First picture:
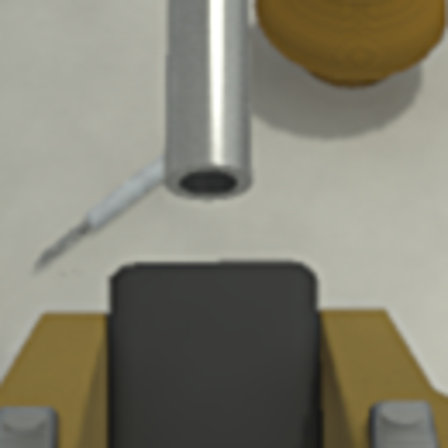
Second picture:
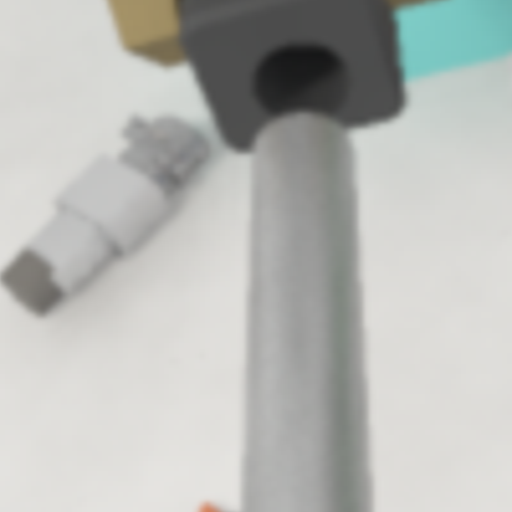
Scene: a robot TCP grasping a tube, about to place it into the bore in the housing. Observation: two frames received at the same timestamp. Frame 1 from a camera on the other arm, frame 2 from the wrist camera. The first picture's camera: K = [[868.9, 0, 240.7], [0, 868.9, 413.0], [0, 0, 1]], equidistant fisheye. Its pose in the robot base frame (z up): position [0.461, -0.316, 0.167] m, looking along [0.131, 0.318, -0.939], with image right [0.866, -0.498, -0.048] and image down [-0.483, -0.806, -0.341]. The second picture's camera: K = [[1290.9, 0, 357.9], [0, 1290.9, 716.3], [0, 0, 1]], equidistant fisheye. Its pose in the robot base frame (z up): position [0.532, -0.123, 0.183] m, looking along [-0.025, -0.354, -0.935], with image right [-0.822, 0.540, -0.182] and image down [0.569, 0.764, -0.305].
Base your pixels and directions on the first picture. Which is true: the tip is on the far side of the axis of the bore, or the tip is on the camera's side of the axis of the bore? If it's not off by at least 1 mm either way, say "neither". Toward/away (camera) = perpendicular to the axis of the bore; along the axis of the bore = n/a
neither
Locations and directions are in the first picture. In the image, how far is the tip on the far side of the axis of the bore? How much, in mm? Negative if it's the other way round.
0.1
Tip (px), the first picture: [208, 183]
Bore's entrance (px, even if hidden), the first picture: [210, 292]
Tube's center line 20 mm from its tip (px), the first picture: [207, 75]
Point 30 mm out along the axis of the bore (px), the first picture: [208, 117]
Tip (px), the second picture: [303, 154]
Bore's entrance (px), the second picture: [302, 83]
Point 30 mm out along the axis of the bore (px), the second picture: [302, 207]
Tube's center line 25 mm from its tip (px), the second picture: [304, 273]
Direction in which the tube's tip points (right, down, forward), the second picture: [-0.03, -0.87, 0.48]
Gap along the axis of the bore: 18.1 mm
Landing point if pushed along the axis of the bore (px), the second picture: [303, 83]
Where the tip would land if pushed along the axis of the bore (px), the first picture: [209, 293]
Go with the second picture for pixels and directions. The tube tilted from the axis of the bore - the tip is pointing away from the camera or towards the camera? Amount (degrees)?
0°
